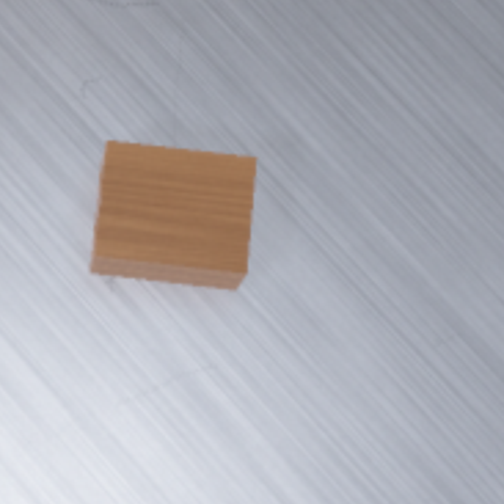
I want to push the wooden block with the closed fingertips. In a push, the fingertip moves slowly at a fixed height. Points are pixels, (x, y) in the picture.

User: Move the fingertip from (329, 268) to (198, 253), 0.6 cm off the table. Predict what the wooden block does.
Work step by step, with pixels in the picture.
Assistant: In the picture, it goes mostly left.
The center of mass is at (172, 216).
The push's line passes below the center of mass.
Pushing left, below the center of mass, turns it clockwise.
Answer: It slides, and turns clockwise by about 20° (seen from above).
